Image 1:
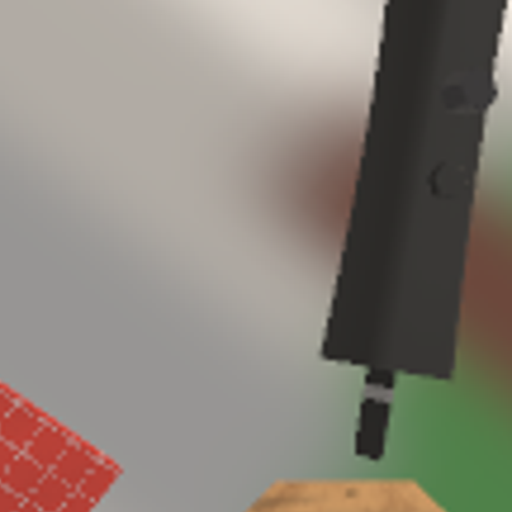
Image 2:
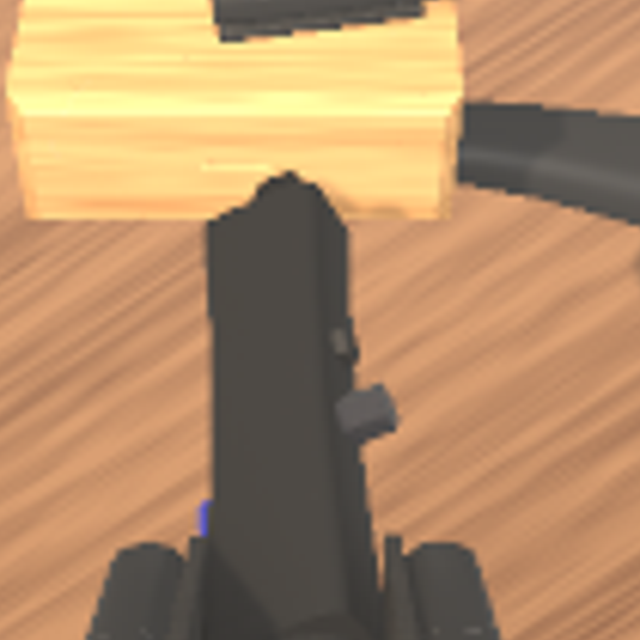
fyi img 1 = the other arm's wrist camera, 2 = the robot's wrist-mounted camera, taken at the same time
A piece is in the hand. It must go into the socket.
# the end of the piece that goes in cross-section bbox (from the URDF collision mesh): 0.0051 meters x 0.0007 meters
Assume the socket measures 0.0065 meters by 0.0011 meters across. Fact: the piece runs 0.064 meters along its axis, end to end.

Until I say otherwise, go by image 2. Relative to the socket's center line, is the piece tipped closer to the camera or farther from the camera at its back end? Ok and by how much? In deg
9.8° closer
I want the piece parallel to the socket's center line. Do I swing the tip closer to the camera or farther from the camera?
Closer
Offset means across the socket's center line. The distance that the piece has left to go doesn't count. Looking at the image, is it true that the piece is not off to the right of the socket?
No
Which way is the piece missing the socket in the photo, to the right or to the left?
It's missing it to the right.
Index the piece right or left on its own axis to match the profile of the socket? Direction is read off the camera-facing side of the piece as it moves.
Right
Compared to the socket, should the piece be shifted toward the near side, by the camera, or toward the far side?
Toward the far side, 1.8 mm.
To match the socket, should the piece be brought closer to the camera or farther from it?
Farther
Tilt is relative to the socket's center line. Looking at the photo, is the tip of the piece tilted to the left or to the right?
To the left.
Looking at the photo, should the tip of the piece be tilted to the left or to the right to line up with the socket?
To the right.
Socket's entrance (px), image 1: [350, 493]
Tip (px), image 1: [369, 458]
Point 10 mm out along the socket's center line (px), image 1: [350, 379]
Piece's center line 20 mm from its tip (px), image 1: [407, 231]
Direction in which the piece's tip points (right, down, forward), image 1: [-0.16, 0.98, -0.12]
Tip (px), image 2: [273, 178]
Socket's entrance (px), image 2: [235, 165]
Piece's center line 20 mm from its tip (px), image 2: [281, 333]
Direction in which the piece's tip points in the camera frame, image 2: [-0.07, -0.55, 0.84]
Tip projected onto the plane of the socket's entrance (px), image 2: [274, 153]
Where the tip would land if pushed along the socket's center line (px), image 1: [369, 495]
